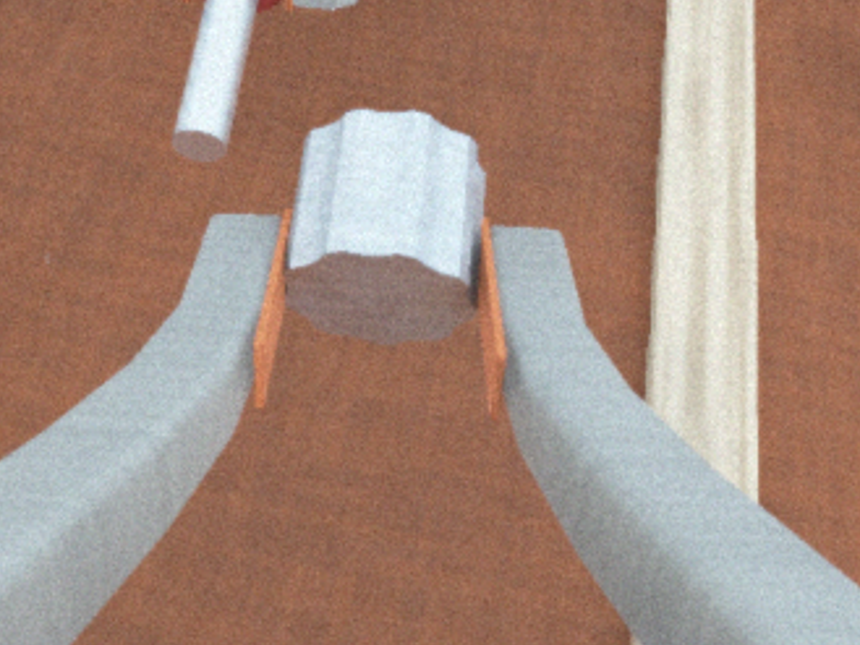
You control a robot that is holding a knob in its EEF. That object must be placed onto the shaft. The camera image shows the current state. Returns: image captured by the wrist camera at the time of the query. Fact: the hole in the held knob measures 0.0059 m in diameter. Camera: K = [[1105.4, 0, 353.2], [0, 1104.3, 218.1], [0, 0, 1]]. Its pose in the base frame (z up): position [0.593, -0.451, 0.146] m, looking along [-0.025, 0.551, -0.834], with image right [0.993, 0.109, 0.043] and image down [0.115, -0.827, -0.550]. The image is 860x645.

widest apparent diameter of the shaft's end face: 55 px
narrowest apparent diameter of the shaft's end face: 30 px

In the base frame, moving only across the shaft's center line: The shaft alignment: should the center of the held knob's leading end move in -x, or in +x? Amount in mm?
-x, 20 mm

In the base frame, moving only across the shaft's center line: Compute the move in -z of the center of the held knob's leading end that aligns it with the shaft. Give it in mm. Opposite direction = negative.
1

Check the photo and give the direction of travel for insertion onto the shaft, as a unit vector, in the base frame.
[0.00, 1.00, 0.03]
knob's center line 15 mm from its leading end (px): (378, 293)
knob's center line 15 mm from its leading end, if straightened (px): (378, 293)
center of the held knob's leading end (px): (393, 162)
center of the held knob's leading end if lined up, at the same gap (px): (198, 147)
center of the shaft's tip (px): (199, 146)
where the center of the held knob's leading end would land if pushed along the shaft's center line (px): (393, 161)

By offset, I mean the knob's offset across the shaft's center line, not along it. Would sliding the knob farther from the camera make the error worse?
No

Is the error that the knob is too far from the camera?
No
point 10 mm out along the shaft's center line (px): (180, 229)
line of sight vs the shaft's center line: 56.1°
